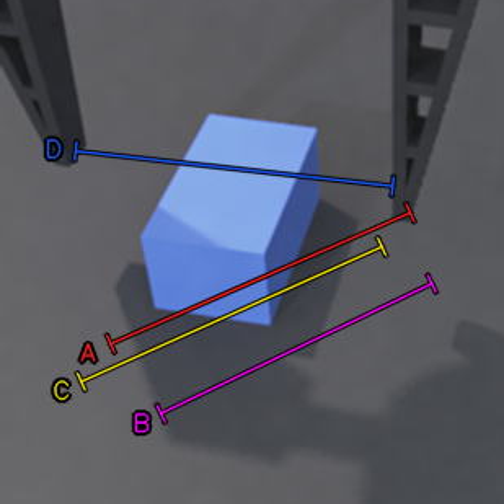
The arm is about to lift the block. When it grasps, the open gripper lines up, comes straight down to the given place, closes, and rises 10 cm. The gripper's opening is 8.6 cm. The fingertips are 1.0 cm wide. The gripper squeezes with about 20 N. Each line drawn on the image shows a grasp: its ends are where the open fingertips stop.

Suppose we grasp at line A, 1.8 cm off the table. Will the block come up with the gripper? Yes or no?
No
